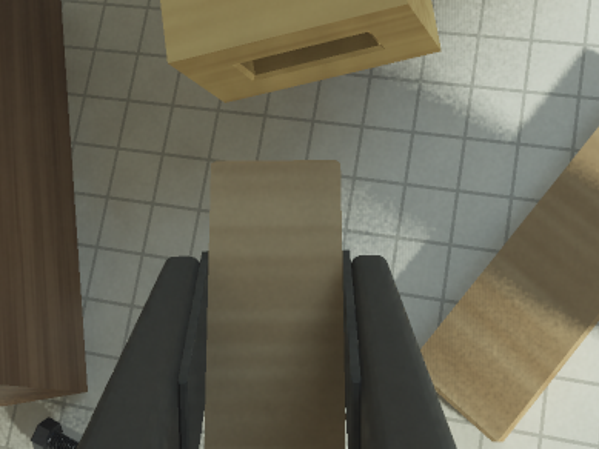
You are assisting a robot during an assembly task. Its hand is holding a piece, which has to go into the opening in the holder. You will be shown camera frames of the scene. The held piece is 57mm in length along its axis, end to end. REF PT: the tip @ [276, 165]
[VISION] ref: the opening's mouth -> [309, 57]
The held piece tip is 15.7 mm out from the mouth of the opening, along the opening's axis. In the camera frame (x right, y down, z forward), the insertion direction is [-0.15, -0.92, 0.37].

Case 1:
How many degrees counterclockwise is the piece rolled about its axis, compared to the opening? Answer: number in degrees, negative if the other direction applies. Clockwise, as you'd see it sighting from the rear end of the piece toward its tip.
-17
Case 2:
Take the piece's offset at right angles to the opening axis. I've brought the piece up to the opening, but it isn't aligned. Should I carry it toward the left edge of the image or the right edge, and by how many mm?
The right edge, 7 mm
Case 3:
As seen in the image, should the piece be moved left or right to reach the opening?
Right
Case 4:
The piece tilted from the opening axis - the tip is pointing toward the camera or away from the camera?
Away
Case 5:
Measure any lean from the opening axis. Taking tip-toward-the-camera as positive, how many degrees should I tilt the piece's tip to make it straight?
3 degrees
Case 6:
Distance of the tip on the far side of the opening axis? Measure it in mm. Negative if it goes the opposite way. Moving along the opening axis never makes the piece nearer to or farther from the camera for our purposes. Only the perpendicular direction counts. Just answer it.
-5
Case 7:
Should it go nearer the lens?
No
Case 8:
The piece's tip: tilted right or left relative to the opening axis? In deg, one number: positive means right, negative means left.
8
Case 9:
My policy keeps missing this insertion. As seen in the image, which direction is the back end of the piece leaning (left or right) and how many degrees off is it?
Left, 8 degrees
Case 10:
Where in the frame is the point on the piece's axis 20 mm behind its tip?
[275, 320]
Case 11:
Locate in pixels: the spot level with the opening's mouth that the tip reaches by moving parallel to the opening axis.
[259, 53]
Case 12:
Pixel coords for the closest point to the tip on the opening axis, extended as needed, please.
[327, 166]
